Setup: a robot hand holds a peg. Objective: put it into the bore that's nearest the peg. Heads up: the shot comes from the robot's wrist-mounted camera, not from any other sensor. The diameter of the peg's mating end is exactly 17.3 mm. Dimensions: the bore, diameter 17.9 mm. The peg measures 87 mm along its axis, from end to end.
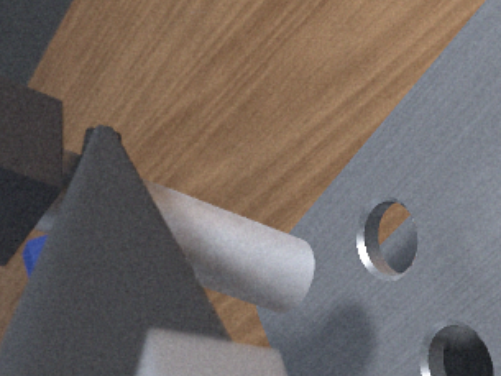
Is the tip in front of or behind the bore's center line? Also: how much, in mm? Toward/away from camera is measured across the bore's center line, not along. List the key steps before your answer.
Tip at (288, 275), bore at (385, 238)
Gap along the axis ≈ 29.1 mm
Pushed straight in, it lands at (389, 271)
Its miss has a component of 1.1 px toward the viewer
Scale that way ≈ 3.0 px/mm
Offset = 1.1 / 3.0 = 0.4 mm
Answer: in front, 0.4 mm
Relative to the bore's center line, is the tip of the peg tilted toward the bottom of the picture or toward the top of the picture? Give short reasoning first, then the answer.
Tip at (288, 275)
50 mm back along its center line: (94, 205)
If it were straight, that would be at (84, 283)
The difference has a component of 78.7 px toward the top of the picture
At about 4.95 px/mm, that's 78.7 / 4.95 = 15.9 mm
Its rear end leans asin(15.9 / 50) = 19° that way, so its tip points toward the bottom of the picture
Answer: down
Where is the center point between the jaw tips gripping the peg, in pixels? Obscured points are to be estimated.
(89, 195)
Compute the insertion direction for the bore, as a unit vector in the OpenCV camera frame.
[0.92, 0.02, 0.40]
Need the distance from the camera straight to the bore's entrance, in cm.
21.8 cm
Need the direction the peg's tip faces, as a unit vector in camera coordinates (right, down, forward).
[0.88, 0.34, 0.34]
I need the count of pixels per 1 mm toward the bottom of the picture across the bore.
4.2
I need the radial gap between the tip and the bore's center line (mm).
7.9 mm
